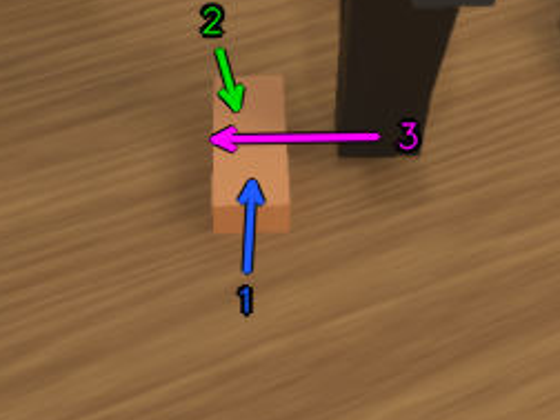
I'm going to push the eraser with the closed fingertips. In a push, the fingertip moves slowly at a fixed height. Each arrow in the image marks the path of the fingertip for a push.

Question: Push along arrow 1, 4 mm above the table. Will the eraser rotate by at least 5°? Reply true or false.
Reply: false
